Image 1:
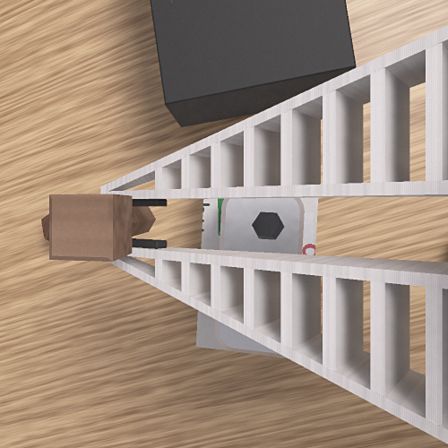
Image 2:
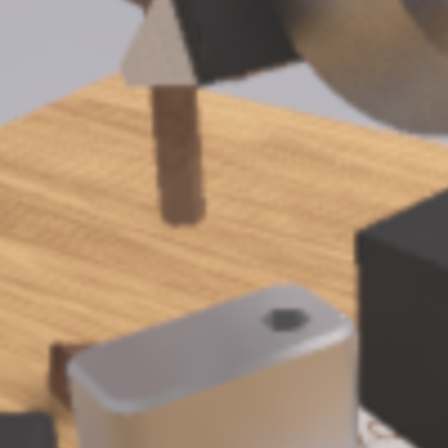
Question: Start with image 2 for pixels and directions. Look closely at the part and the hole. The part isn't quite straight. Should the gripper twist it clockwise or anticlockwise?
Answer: clockwise

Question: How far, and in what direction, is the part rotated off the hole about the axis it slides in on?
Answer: 2.9 degrees counterclockwise

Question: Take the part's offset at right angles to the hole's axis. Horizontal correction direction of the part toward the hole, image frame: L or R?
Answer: R

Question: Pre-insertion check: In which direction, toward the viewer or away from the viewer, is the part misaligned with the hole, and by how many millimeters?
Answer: Away from the viewer, 38.2 mm

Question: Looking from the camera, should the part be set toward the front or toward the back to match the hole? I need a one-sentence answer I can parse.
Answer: It should be set toward the front.

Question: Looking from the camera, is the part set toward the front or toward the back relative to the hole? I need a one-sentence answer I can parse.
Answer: It is set toward the back.
